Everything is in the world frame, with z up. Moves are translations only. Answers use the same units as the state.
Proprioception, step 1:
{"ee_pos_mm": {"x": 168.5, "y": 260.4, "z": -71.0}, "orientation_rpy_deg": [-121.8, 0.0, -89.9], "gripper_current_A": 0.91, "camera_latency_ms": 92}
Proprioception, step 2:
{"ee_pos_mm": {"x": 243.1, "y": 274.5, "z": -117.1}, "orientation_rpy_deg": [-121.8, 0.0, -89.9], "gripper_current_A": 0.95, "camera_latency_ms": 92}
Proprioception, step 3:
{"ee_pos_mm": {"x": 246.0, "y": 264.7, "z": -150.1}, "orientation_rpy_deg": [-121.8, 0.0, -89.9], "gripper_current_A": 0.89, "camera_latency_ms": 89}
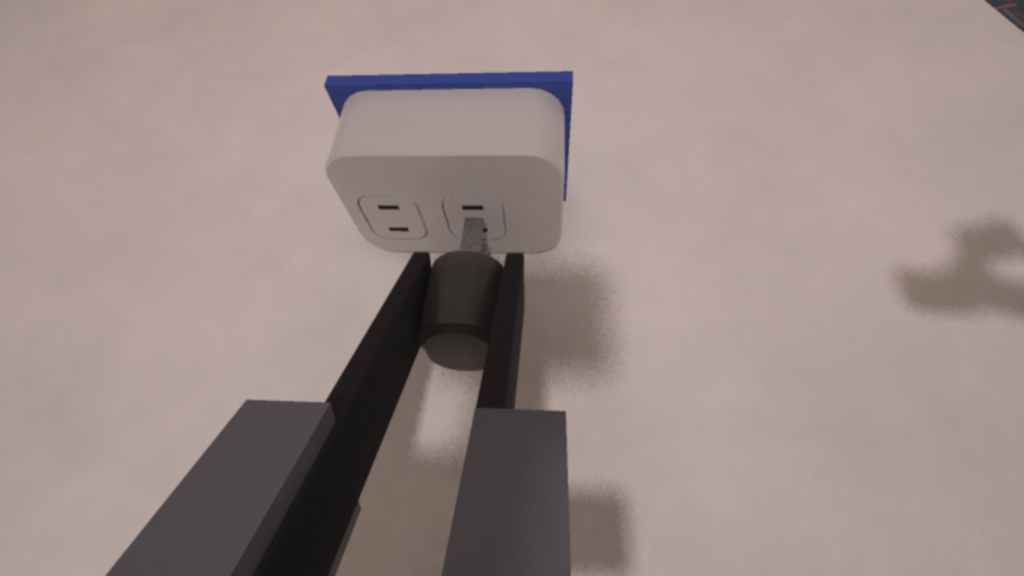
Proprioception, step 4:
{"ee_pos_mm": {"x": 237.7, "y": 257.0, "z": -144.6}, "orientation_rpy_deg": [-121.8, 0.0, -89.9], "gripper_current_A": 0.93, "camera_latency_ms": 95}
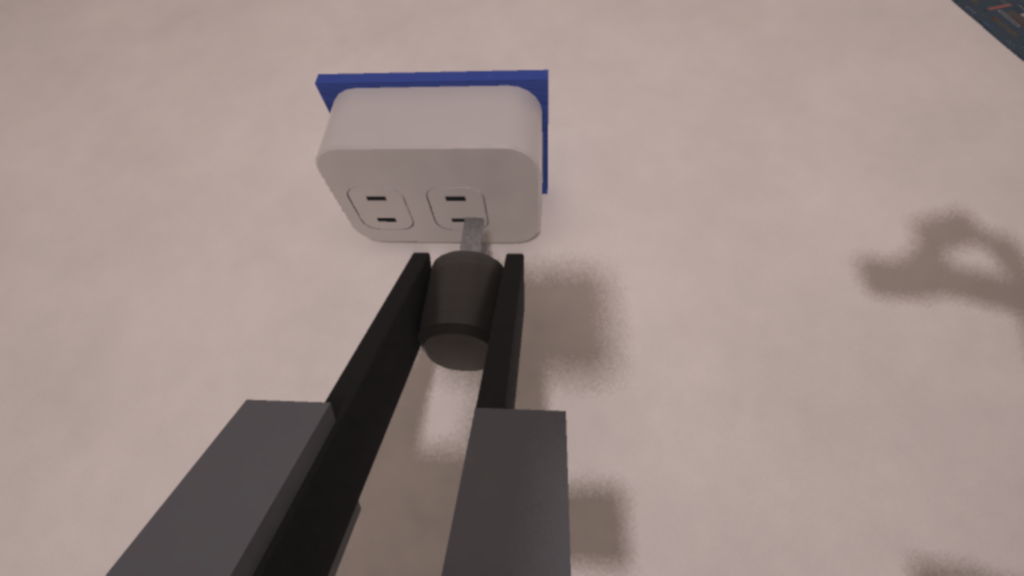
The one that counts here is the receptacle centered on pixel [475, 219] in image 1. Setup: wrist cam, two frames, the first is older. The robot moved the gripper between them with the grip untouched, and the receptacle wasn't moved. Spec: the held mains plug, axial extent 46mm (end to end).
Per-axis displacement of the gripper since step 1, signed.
{"x": 69.2, "y": -3.4, "z": -73.6}
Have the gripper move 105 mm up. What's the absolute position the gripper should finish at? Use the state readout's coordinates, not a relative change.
{"x": 237.7, "y": 257.0, "z": -39.6}
